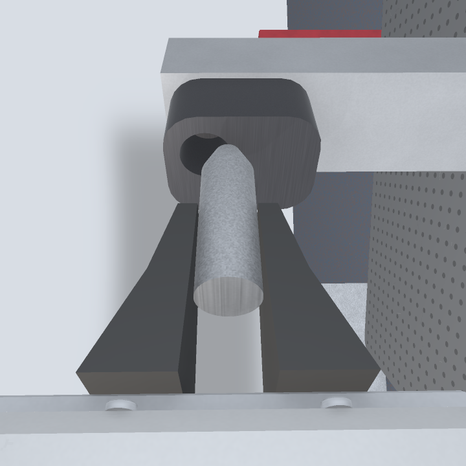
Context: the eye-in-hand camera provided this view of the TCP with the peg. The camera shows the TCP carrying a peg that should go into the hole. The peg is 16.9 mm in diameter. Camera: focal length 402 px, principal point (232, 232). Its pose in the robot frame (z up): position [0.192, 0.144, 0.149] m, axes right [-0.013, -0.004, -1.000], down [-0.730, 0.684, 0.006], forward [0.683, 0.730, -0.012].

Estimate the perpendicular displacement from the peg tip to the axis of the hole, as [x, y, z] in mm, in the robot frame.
[0.0, 1.6, 7.6]
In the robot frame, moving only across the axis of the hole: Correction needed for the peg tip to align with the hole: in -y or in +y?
+y
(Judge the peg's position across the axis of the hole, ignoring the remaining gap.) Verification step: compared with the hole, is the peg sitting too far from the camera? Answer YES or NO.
NO
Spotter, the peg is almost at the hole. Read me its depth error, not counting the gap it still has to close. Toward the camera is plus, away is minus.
+2.0 mm
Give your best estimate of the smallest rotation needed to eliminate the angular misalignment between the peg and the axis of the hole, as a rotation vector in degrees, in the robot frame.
[0, 0, 0]
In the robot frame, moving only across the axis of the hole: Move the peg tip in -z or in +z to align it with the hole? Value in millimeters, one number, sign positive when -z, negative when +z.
-7.6
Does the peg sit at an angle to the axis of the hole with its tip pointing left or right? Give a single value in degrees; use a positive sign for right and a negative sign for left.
0
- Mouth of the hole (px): (205, 155)
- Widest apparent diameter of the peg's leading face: 27 px
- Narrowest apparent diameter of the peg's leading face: 22 px
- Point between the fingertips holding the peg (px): (228, 220)
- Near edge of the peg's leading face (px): (228, 144)
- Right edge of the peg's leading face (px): (241, 156)
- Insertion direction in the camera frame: [-0.01, -0.73, 0.68]
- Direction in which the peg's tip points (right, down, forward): [-0.01, -0.73, 0.68]
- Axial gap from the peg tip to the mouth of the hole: 2.3 mm
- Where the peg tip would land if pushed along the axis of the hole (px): (227, 151)
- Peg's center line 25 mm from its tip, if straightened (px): (227, 206)
